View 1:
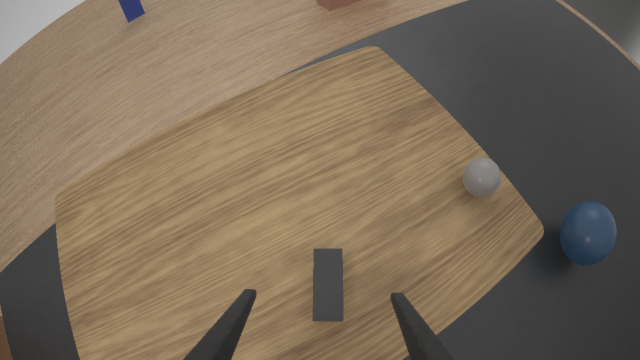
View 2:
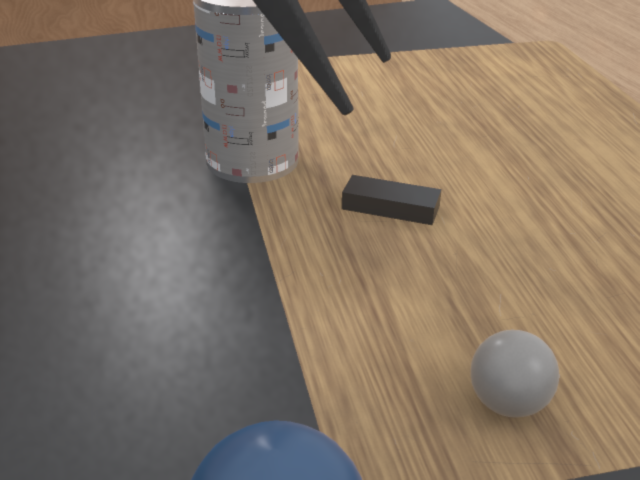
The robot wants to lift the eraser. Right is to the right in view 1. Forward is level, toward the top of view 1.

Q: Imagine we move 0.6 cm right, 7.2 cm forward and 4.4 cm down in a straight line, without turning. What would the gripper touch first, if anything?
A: Nothing
